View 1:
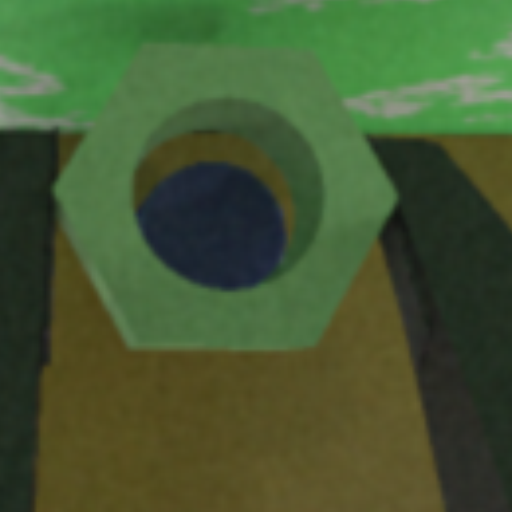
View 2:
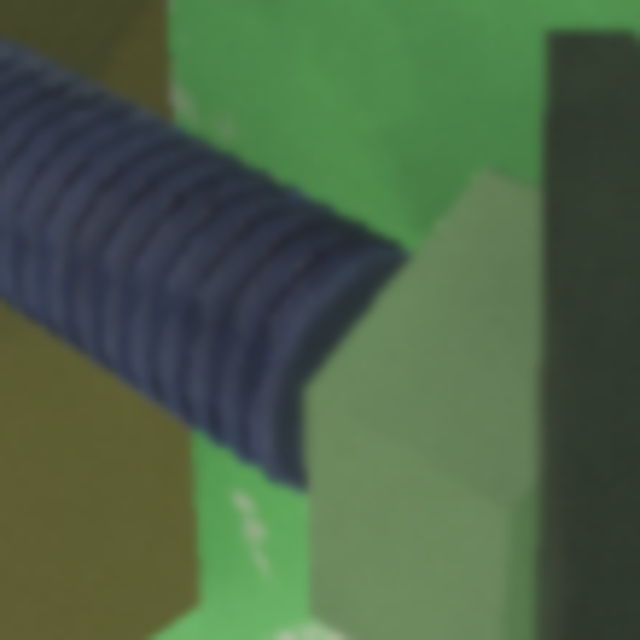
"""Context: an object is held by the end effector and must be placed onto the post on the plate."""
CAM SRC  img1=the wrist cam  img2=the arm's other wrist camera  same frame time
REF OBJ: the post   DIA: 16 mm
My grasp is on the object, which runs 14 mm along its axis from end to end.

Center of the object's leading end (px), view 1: x=208, y=214
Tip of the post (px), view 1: x=214, y=234
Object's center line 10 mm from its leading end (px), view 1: x=223, y=199
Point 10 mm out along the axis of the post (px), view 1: x=232, y=220
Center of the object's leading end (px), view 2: x=471, y=401
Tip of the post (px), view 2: x=363, y=378
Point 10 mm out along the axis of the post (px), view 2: x=495, y=457
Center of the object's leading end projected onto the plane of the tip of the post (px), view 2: x=375, y=345
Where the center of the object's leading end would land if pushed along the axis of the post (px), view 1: x=196, y=225

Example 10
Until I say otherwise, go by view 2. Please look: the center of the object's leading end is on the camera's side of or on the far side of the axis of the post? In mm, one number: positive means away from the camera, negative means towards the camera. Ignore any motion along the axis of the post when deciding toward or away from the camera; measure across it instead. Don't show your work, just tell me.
-0.7

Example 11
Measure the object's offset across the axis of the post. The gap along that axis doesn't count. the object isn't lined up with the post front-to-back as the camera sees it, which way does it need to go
back, away from the camera

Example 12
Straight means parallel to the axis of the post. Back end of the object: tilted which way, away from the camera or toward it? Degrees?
Toward the camera, 2°

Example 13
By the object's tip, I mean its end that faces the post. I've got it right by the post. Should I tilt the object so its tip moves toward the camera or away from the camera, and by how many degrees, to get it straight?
Tip toward the camera, 2°
